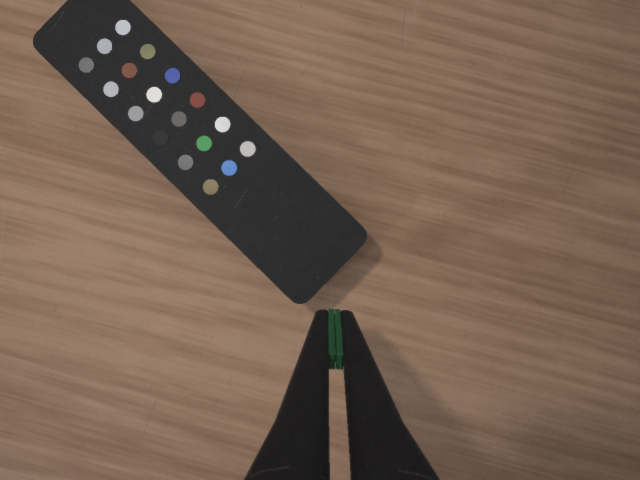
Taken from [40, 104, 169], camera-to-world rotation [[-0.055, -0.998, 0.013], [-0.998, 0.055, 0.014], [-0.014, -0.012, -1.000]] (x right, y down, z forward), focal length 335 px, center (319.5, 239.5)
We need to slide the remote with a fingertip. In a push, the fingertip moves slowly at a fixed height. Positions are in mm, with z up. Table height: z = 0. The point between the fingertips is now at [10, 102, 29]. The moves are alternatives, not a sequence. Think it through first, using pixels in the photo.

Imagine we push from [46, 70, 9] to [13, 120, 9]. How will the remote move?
Center of mass: [205, 143]
Path: [394, 227] to [294, 303]
Looking along the push, its line passes 87 mm left of the center of mass.
Pushing on the left turns it clockwise.
Answer: It slides, and turns clockwise by about 20° (seen from above).

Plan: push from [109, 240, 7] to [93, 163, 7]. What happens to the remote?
Center of mass: [205, 143]
Path: [42, 120] to [199, 143]
The line of the push goes through the center of mass.
The fingertip meets that side 54° from head-on, so it slides along it, and the force ends up left of the center of mass.
That turns it clockwise.
Answer: It slides, and turns clockwise by about 10° (seen from above).

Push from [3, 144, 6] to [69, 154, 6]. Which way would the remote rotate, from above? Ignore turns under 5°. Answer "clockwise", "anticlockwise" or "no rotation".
Center of mass: [205, 143]
Path: [247, 324] to [220, 190]
Looking along the push, its line passes 2 mm right of the center of mass.
The fingertip meets that side 56° from head-on, so it slides along it, and the force ends up right of the center of mass.
That turns it counterclockwise.
Answer: anticlockwise
